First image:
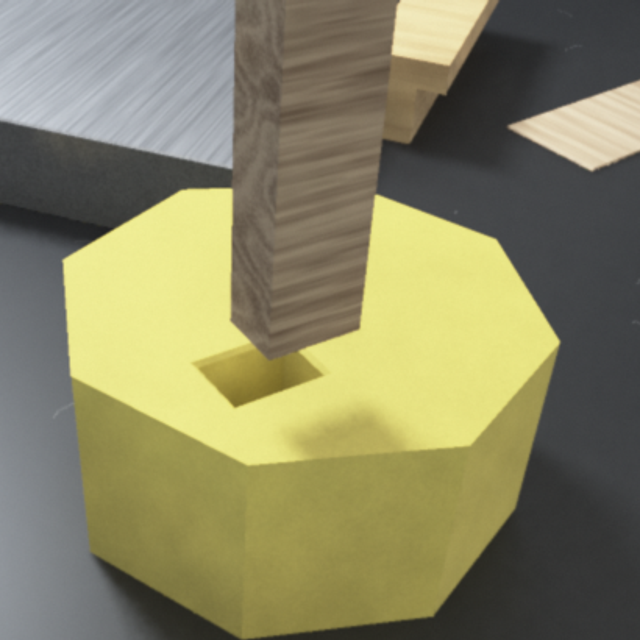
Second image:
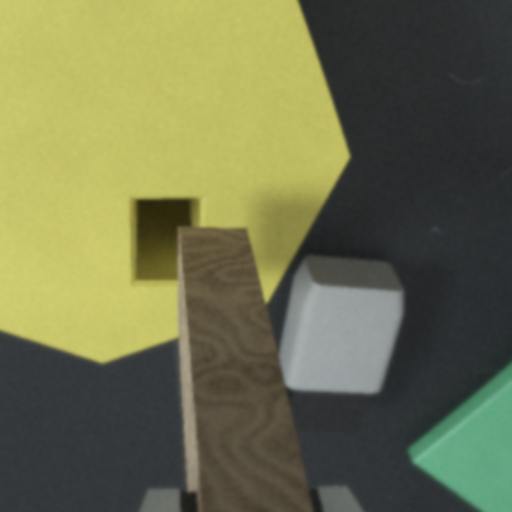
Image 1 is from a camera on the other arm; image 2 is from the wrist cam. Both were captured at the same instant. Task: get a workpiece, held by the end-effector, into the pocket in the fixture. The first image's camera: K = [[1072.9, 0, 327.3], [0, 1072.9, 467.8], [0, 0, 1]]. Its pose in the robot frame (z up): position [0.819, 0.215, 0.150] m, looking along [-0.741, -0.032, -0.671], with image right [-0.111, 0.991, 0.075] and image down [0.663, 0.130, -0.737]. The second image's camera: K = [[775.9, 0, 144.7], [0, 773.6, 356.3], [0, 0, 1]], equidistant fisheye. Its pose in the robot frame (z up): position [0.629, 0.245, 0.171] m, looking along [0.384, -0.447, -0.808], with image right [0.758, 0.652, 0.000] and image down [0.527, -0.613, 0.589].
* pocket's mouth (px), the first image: (261, 367)
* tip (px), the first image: (294, 328)
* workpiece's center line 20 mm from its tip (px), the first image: (302, 213)
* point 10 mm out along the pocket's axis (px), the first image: (263, 318)
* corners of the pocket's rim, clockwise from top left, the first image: (196, 363), (285, 334), (325, 371), (235, 404)
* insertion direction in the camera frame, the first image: [-0.08, 0.74, 0.67]
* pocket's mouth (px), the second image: (167, 242)
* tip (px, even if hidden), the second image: (210, 268)
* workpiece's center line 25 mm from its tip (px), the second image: (222, 352)
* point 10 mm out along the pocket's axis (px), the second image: (168, 268)
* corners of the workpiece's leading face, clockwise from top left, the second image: (182, 228), (242, 229), (237, 306), (180, 305)
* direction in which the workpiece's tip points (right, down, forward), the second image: [0.00, -0.59, 0.81]
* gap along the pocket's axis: 12.0 mm
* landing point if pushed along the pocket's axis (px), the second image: (206, 237)
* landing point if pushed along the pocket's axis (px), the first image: (290, 389)

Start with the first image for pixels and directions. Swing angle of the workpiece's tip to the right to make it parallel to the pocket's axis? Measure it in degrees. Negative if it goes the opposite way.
0

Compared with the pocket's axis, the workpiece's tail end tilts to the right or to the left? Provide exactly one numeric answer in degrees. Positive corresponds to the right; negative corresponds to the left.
0

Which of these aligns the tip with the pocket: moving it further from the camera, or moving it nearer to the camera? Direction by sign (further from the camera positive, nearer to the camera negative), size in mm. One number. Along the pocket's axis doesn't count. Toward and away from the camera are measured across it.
5.3

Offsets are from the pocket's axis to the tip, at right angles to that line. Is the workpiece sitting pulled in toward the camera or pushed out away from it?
Pulled in toward the camera, 5.3 mm.

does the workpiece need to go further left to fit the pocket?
yes
